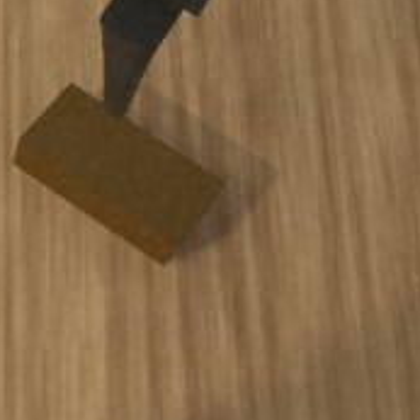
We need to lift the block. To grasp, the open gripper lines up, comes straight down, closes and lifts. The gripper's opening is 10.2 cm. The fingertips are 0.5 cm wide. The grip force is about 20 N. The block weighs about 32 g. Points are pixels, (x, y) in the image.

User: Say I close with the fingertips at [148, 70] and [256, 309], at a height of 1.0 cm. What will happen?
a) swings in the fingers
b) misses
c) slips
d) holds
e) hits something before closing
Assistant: c
